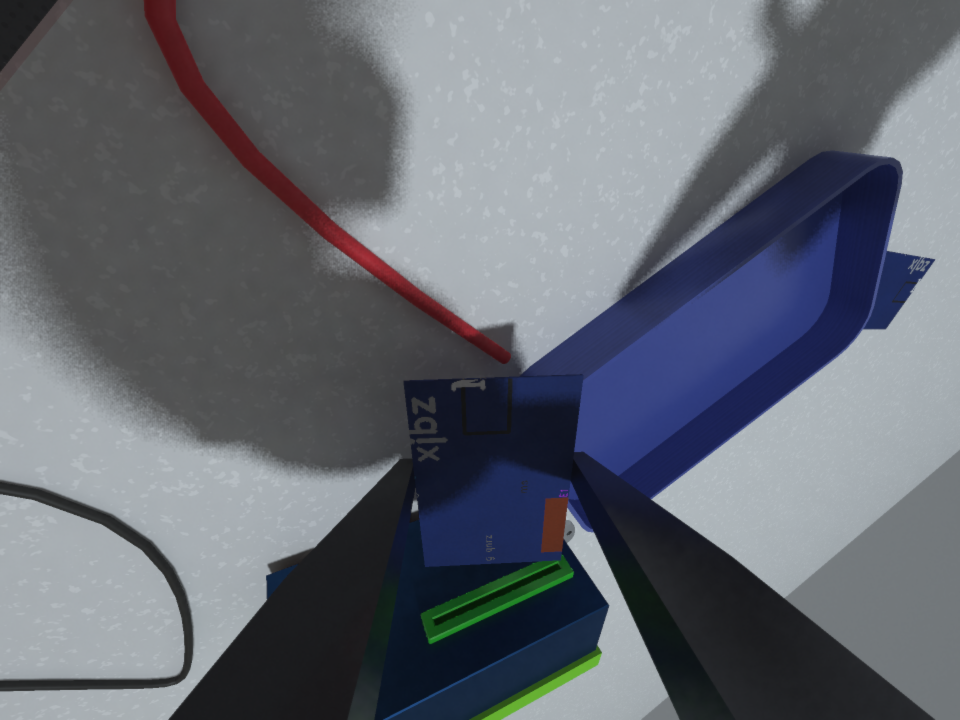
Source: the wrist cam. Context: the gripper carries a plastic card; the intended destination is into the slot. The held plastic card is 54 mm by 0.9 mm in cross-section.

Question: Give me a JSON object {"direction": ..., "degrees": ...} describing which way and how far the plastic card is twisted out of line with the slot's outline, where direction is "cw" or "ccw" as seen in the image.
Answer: {"direction": "cw", "degrees": 21.2}
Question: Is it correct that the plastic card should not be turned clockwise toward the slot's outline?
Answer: Yes
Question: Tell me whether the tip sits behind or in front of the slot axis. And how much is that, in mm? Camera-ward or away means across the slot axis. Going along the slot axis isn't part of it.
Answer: behind, 5.6 mm
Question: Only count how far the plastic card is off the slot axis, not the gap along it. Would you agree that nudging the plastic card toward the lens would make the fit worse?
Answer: No
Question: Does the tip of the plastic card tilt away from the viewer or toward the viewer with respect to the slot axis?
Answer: toward
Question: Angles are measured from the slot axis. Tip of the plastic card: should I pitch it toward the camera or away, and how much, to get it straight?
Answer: Away, 4.4°
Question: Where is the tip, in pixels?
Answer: [493, 562]
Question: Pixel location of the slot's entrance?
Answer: [500, 591]
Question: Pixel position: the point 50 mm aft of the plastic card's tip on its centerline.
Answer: [493, 468]
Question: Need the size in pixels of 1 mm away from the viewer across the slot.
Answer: 2.5
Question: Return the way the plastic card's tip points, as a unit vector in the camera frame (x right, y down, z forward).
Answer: [0.02, 0.87, 0.49]
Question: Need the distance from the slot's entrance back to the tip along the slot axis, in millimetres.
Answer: 10.8 mm
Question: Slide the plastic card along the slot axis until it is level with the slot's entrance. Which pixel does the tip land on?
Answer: [492, 578]
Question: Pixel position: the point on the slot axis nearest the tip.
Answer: [500, 576]
